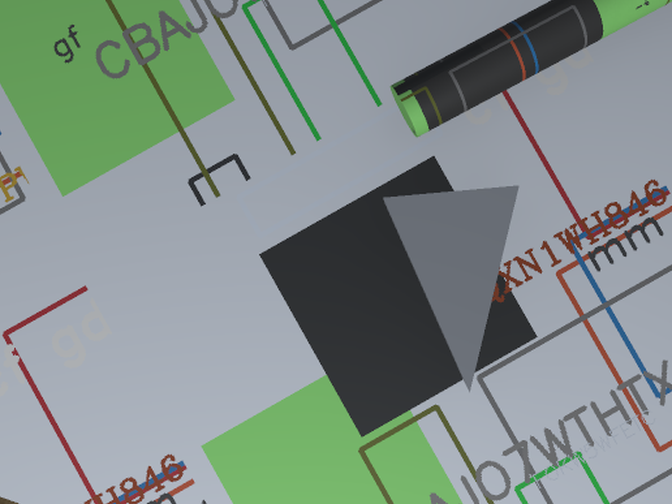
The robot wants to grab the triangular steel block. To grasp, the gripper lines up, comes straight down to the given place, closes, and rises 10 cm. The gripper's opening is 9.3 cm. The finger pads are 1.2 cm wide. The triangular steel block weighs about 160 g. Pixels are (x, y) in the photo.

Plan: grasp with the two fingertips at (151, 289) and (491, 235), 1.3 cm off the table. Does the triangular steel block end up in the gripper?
No.
